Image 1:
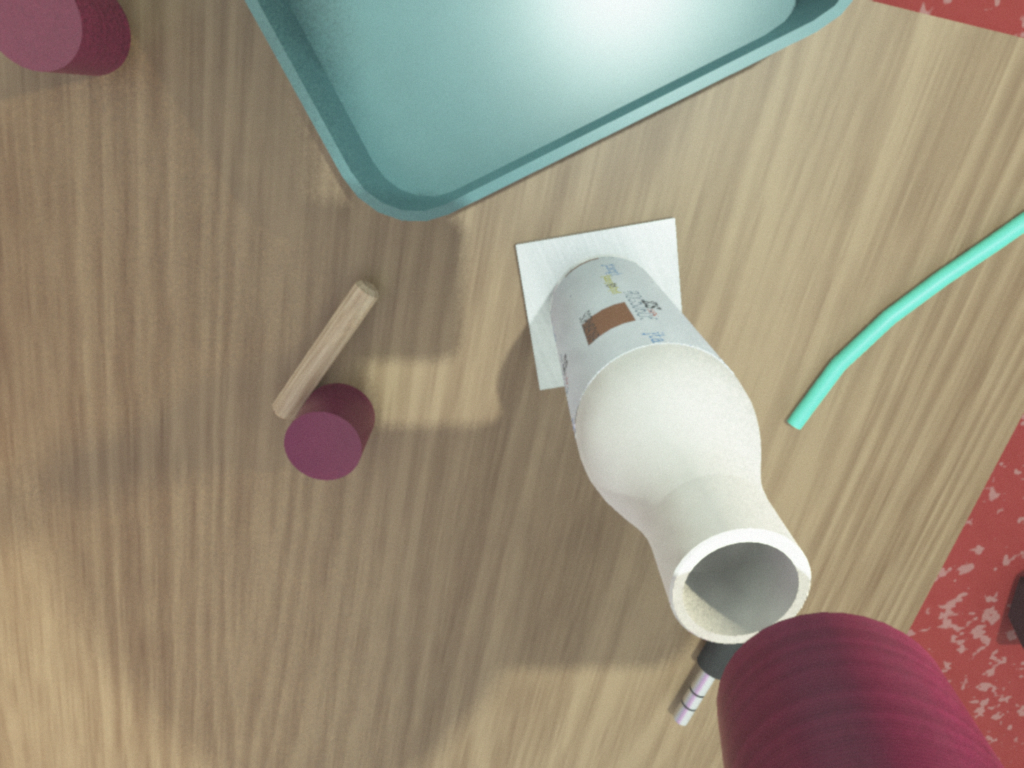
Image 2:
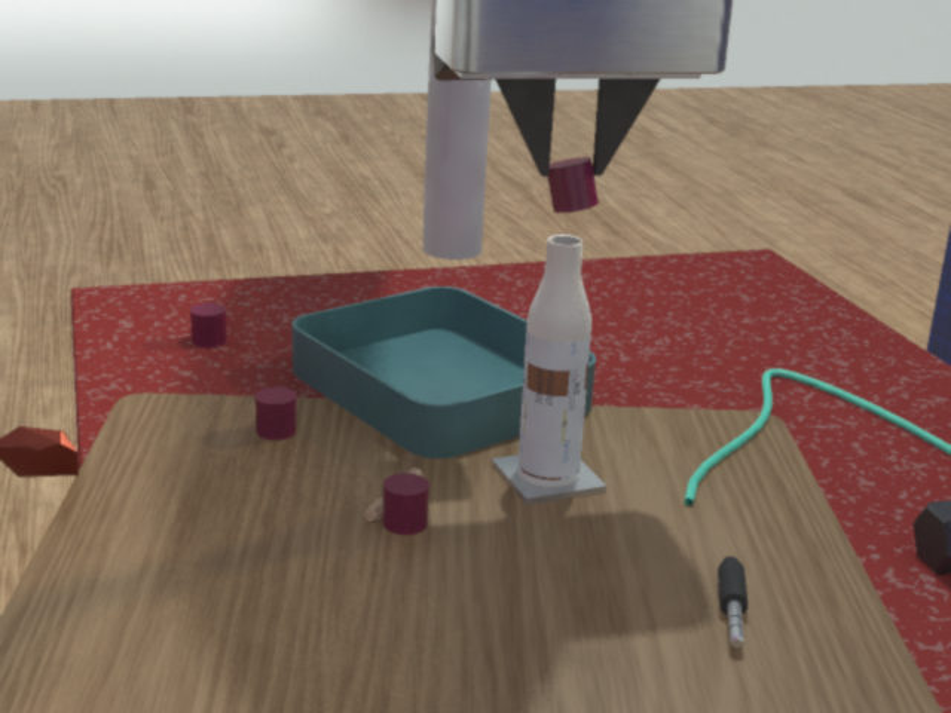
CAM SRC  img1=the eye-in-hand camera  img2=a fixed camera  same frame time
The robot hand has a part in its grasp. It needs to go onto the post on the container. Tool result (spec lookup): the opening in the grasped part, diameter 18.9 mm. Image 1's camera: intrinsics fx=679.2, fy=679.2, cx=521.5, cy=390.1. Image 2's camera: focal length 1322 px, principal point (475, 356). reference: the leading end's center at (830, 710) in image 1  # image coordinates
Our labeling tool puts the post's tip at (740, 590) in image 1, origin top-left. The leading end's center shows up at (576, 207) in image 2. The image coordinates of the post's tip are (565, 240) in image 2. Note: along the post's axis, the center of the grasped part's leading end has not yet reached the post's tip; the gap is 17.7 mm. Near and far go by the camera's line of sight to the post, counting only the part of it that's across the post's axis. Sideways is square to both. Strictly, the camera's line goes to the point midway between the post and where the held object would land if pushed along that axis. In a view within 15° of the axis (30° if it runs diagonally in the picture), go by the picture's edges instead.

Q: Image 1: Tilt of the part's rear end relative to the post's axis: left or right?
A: left
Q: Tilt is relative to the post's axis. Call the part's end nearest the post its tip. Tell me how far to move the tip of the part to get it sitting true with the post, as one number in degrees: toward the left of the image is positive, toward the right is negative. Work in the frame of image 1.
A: 6.1°
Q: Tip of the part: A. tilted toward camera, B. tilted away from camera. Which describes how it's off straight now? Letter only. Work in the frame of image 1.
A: B
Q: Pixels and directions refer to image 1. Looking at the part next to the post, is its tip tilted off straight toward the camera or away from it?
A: Its tip is tilted off away from the camera.
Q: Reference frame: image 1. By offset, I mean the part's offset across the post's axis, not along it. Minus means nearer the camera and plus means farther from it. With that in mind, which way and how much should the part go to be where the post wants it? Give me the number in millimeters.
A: -3.1 mm
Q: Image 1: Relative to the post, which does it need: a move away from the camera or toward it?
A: toward
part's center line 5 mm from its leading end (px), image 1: (842, 744)
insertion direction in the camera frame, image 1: [-0.02, -0.38, 0.92]
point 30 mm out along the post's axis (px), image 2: (569, 183)
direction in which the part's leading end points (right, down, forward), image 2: [0.20, 0.94, 0.28]
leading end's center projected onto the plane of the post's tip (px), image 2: (573, 240)
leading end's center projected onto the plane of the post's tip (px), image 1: (770, 598)
